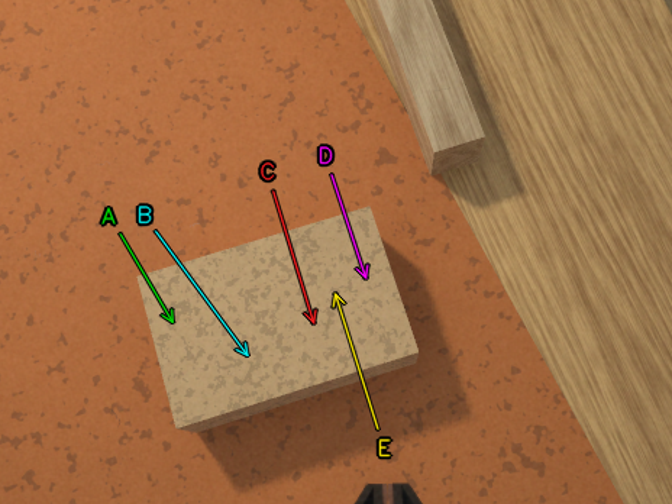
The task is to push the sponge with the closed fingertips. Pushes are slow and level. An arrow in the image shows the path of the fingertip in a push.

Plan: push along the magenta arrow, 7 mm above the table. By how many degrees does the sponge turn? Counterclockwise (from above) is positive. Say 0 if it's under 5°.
-33
